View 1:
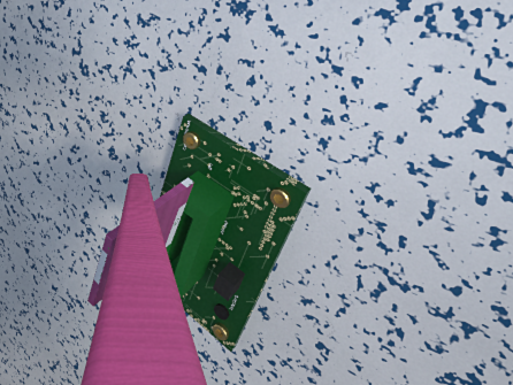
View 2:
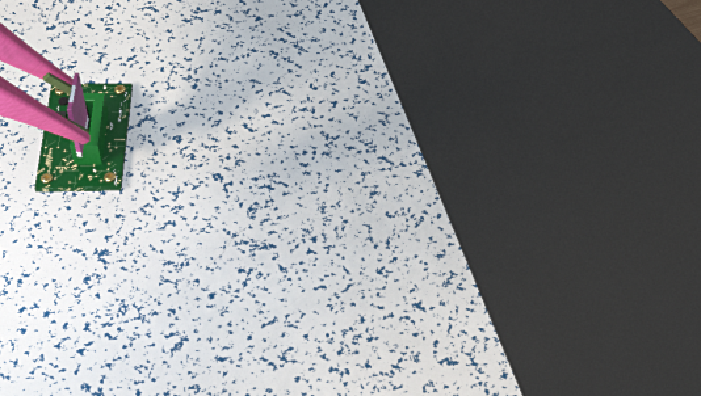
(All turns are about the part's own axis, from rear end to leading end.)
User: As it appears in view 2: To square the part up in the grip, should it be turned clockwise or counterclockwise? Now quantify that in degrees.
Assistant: 14.7 degrees counterclockwise
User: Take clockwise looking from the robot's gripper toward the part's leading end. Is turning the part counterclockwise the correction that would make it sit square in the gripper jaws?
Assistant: yes
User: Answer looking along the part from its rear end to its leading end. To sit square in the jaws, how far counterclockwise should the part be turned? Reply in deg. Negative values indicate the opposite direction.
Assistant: 14.7
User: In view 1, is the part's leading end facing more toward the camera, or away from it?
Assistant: away
